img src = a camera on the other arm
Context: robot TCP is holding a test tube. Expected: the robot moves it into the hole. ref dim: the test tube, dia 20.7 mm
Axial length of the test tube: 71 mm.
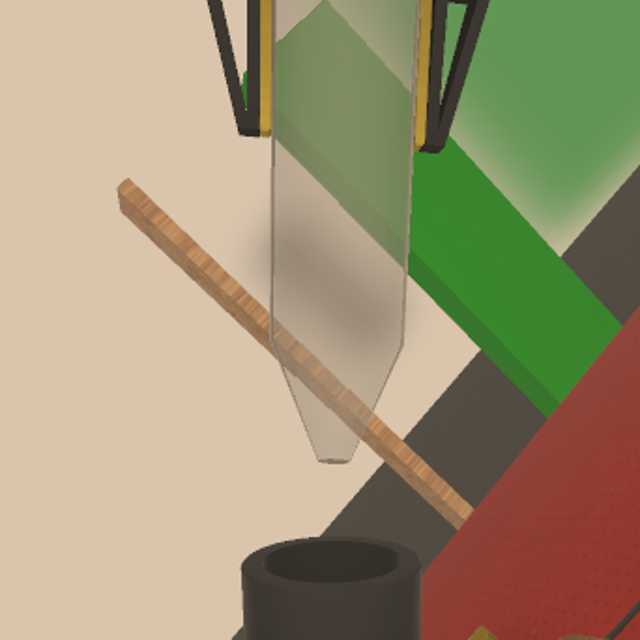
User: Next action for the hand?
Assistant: Tilt the test tube's rear end 2° left, pivoting on its tip. Move the test tube 6 mm to the far side. Then guide it straight in.
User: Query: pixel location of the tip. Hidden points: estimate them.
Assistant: (333, 461)
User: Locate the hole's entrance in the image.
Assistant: (332, 559)
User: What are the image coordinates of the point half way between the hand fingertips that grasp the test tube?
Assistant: (342, 141)
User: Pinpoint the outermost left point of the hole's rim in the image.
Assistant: (262, 561)
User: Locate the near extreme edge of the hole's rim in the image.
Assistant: (332, 582)
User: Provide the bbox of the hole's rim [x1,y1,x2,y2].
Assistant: [262, 540, 400, 582]
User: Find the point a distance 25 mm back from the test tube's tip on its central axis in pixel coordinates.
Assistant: (338, 299)
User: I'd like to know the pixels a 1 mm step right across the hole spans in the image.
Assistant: 5.7
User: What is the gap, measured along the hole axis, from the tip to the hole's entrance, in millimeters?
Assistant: 18
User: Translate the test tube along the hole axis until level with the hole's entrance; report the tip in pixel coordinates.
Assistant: (335, 570)
